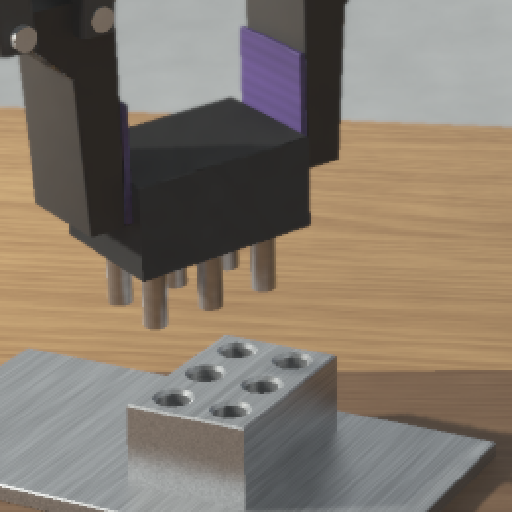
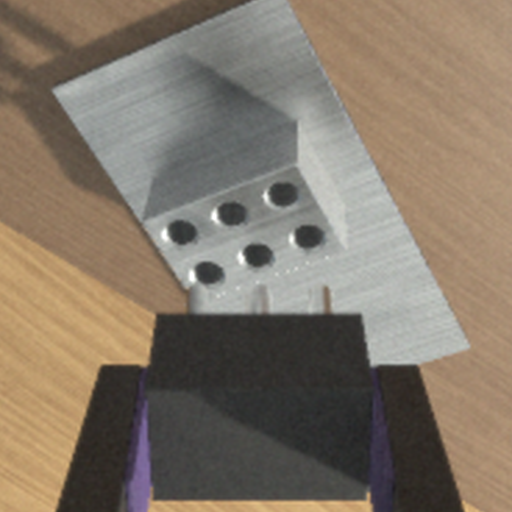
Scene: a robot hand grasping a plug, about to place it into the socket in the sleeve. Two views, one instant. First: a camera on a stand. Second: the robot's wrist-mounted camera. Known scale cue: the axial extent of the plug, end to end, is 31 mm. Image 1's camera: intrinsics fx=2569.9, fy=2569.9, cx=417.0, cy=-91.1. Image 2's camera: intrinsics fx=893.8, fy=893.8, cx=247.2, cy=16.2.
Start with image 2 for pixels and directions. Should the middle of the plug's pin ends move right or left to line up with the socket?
Left
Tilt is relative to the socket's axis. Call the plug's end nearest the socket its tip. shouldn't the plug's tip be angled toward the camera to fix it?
yes
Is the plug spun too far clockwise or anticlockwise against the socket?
clockwise
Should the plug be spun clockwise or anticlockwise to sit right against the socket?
anticlockwise
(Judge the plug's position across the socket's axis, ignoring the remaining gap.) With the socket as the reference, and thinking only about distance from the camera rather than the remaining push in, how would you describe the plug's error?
Further from the camera than the target
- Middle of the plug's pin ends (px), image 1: [192, 293]
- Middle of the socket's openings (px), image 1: [233, 379]
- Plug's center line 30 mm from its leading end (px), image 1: [187, 145]
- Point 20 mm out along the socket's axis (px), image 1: [232, 278]
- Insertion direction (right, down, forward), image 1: [0.00, 0.97, 0.23]
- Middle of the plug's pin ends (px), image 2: [258, 318]
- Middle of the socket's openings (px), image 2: [244, 237]
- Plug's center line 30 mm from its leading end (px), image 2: [259, 442]
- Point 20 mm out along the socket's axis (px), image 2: [237, 305]
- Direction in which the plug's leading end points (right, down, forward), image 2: [0.01, -0.37, 0.93]
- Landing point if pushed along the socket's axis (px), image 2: [262, 265]
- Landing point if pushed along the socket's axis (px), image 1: [194, 371]
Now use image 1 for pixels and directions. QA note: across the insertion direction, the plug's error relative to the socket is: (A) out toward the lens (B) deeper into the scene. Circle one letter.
B
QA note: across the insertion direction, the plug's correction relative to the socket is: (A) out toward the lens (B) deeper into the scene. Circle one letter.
A
